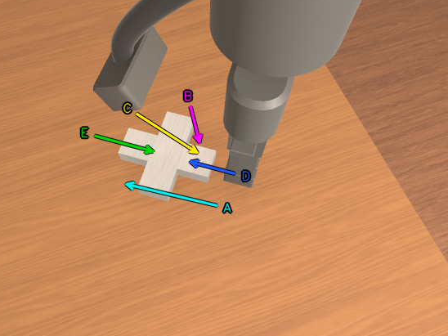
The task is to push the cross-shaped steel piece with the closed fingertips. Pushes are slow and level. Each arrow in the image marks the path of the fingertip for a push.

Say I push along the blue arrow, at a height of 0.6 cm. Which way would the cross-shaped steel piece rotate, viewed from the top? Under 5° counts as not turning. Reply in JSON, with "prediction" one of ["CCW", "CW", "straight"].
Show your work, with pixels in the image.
The push goes from (234, 173) to (190, 162).
In the image, it goes mostly left.
The center of mass is at (167, 155).
The push's line passes through the center of mass.
Pushing left, through the center of mass, slides it with almost no turn.
Answer: {"prediction": "straight"}
